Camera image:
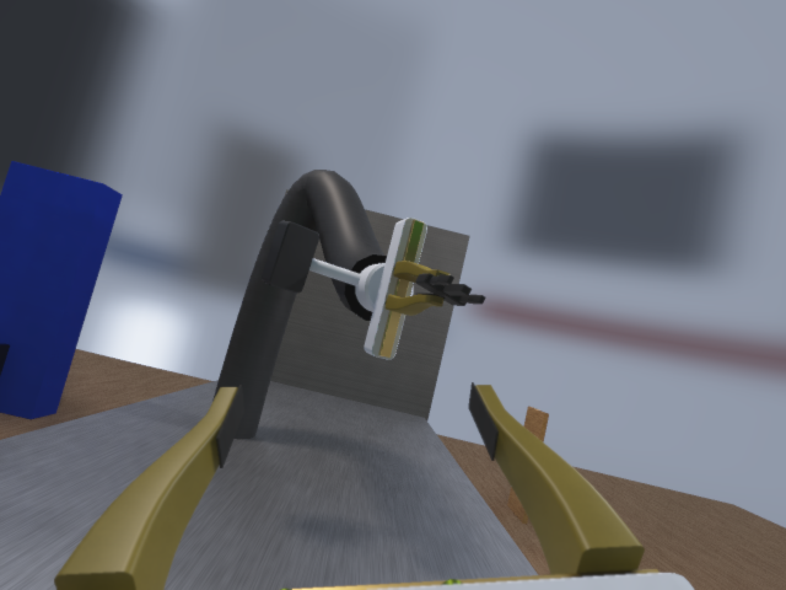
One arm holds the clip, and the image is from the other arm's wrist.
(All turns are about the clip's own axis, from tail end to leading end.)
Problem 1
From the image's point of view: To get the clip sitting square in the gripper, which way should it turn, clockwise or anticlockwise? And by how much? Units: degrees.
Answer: Anticlockwise, 13.5°
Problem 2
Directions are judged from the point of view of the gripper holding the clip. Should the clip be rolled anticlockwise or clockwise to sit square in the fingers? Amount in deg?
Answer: Clockwise, 13.5°
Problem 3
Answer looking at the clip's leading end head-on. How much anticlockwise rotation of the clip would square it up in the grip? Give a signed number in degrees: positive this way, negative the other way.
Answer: 13.5
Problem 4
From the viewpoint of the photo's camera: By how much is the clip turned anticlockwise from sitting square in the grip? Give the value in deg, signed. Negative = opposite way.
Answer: -13.5
